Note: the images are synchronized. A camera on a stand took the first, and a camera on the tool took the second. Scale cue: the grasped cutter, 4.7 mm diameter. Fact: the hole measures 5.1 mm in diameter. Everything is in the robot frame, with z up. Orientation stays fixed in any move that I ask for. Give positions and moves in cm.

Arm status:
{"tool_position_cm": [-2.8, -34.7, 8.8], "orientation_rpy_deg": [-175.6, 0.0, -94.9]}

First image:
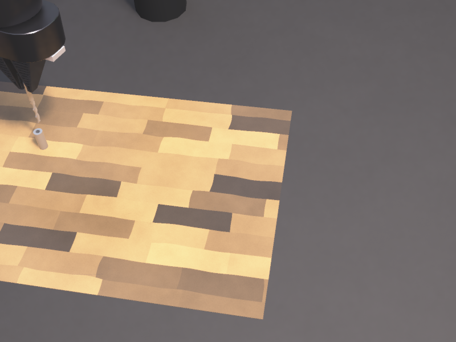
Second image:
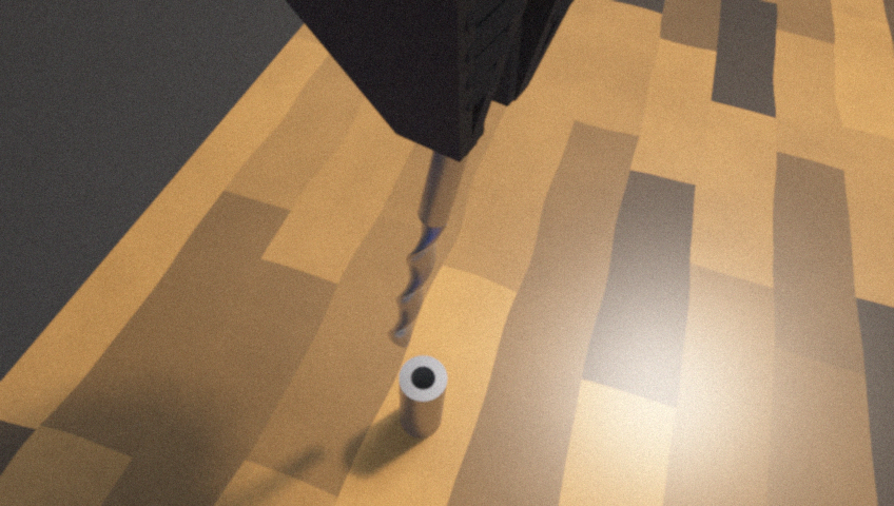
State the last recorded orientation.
[-175.6, 0.0, -94.9]

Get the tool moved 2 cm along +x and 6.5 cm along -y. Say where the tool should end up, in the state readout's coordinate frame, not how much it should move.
[-0.8, -41.2, 8.8]
